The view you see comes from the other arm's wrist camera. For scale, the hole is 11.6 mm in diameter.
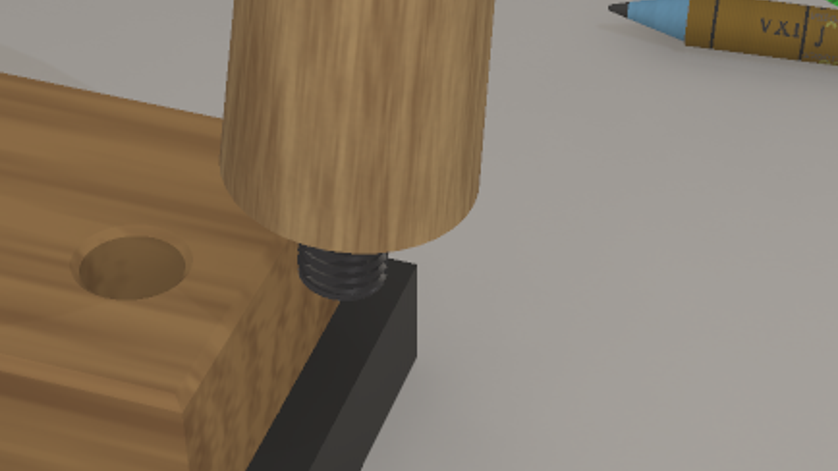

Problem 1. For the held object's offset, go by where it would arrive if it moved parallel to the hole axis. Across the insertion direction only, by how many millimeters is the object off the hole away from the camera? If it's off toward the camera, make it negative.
-5.6 mm

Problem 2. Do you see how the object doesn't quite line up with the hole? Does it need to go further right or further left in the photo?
It needs to go further left.

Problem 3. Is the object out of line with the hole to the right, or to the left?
right

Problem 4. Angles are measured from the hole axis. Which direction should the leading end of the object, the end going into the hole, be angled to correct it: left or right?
right

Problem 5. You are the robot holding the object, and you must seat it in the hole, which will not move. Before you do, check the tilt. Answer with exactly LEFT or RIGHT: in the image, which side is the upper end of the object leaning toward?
RIGHT

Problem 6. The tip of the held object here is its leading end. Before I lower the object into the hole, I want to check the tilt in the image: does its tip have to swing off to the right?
Yes

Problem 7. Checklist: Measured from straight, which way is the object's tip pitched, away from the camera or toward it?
The tip is pitched 3° away from the camera.

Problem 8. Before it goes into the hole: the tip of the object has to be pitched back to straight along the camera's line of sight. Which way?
Toward the lens
